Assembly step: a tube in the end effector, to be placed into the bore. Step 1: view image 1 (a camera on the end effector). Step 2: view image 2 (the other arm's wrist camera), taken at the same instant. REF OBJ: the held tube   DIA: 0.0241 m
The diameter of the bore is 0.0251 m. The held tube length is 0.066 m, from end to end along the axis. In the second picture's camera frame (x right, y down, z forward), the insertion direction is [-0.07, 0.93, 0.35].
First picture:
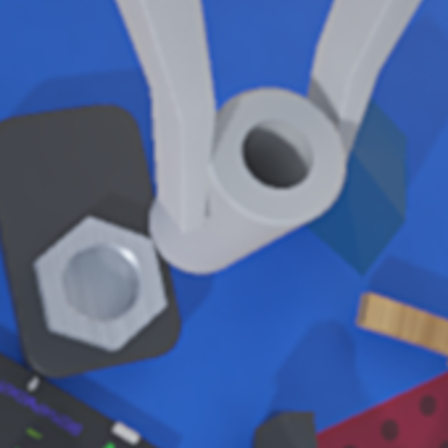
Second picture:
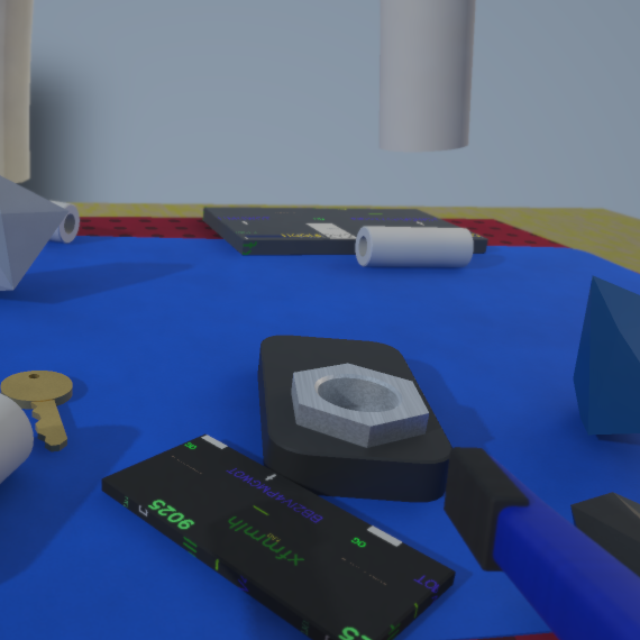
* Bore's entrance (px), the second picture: (358, 391)
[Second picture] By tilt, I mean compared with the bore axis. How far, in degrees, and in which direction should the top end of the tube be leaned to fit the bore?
8° to the right
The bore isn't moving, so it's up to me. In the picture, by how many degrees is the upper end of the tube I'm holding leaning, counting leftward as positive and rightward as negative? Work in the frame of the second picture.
8°
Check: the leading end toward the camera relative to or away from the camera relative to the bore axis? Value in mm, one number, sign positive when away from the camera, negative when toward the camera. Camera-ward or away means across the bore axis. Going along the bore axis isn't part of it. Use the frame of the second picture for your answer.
4.5
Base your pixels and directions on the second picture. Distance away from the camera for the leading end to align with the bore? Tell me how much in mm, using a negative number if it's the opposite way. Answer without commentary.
-4.5
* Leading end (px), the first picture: (199, 224)
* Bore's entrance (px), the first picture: (102, 282)
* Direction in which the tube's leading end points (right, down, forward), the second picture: [0.07, 0.94, 0.35]
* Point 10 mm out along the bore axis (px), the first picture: (109, 278)
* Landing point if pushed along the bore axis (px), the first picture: (125, 270)
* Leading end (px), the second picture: (422, 145)
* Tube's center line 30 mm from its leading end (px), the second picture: (426, 30)
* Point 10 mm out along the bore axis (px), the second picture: (362, 362)
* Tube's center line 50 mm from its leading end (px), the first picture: (253, 176)
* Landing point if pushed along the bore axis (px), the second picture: (382, 390)
